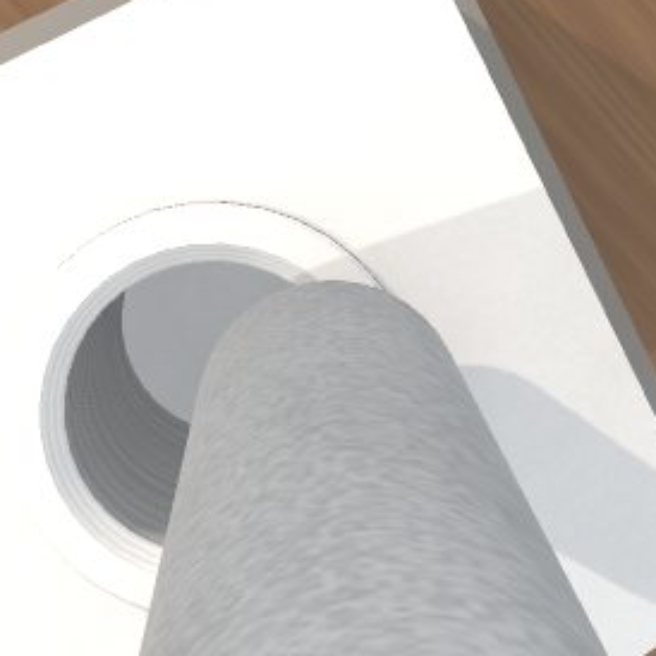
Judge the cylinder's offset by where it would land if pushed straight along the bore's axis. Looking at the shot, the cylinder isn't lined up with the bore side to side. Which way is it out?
Right
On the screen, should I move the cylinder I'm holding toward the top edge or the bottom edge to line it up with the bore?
bottom
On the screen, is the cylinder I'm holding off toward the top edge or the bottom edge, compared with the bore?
top
